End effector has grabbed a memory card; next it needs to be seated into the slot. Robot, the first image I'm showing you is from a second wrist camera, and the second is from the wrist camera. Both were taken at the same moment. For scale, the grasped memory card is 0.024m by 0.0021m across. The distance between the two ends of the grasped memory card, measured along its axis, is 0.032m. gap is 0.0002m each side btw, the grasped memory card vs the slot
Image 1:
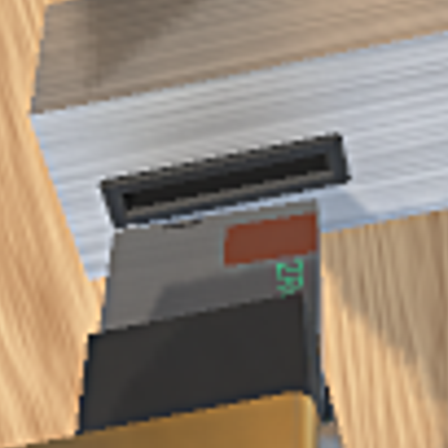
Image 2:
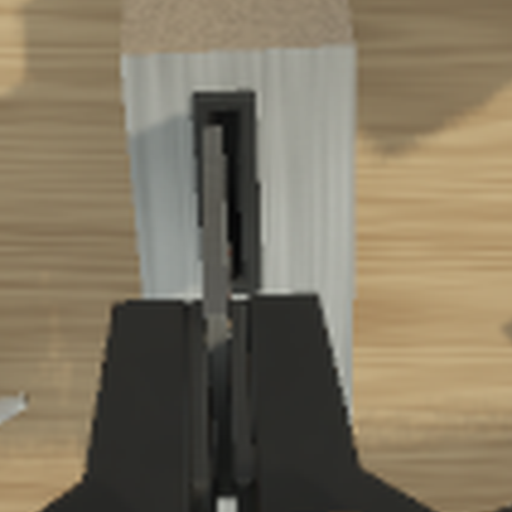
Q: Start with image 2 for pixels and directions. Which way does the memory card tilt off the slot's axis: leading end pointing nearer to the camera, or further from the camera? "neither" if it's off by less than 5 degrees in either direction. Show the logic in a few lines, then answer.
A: If it were straight, the memory card would be seen about 39° from end-on
It's seen about 36° from end-on
Its rear end leans 39 - 36 = 3° nearer to the camera, so its leading end points further from the camera
Answer: neither
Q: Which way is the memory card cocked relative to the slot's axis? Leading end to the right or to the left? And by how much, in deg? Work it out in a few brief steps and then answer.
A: Leading end at (217, 217)
30 mm back along its center line: (221, 398)
If it were straight, that would be at (223, 411)
The difference has a component of 1.1 px to the left
At about 10.44 px/mm, that's 1.1 / 10.44 = 0.1 mm
Its rear end leans asin(0.1 / 30) = 0° that way
Answer: 0 degrees
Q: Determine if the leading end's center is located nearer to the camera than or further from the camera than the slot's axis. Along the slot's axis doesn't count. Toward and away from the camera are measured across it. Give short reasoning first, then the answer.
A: Image 2: leading end at (217, 217), slot at (228, 201)
Image 1: leading end at (216, 220), slot at (225, 185)
Let g be the gap along the axis, d the offset away from image 2's camera, and s the offset to the right in image 2
s ≈ -1.3 mm
In image 2 it looks 1.7 mm out along the axis: 0.62 g + 0.78 d = 1.7
In image 1 it looks -1.2 mm across the axis (right is positive): 0.98 d - 0.18 s = -1.2
Solving: g = 4.6 mm, d = -1.5 mm
Answer: nearer
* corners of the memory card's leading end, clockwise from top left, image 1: (113, 229), (316, 197), (320, 210), (118, 243)
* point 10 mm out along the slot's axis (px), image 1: (227, 239)
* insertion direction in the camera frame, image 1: [-0.08, -0.52, 0.85]
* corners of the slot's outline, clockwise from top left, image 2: (212, 114), (235, 113), (243, 281), (222, 282)
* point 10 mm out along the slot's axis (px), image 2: (231, 258)
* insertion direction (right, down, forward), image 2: [-0.08, -0.52, 0.85]
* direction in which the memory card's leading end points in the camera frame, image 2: [-0.08, -0.47, 0.88]
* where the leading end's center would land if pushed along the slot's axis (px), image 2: (216, 192)
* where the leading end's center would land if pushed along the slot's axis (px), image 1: (216, 196)
